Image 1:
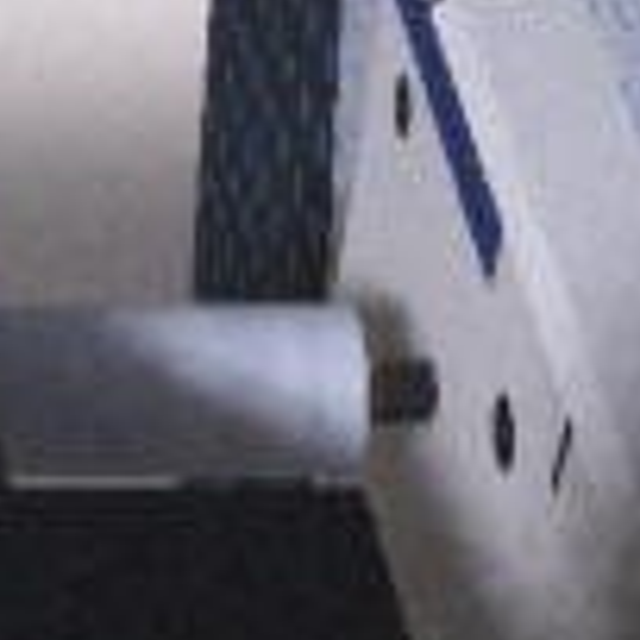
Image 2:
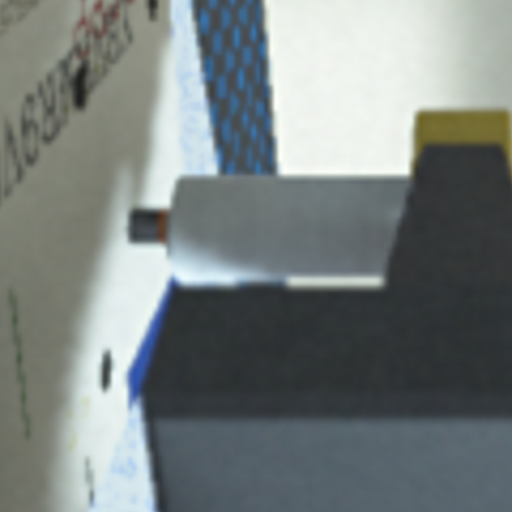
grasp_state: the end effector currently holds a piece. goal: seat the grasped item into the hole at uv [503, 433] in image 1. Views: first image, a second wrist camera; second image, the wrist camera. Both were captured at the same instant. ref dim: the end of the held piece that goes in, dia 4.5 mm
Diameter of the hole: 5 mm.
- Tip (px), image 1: (430, 390)
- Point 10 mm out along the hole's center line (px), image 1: (343, 433)
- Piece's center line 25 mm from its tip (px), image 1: (76, 390)
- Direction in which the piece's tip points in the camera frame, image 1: [1.00, 0.00, -0.01]
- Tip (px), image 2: (131, 226)
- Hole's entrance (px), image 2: (106, 370)
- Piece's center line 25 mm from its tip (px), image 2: (342, 226)
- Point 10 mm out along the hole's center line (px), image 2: (196, 370)
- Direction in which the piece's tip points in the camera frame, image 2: [-1.00, 0.00, 0.01]
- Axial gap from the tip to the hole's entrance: 0.02 cm
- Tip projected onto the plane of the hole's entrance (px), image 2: (130, 226)
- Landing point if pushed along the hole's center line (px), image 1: (432, 390)
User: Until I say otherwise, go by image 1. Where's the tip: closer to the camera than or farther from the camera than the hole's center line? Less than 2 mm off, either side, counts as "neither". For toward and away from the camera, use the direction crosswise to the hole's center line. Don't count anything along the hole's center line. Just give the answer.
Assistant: Farther
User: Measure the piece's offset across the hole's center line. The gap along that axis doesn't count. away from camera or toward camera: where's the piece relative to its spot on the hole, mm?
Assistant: away from camera, 17.8 mm
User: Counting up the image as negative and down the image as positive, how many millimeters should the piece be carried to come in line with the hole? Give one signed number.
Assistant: +2.8 mm
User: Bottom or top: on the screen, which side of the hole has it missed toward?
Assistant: top
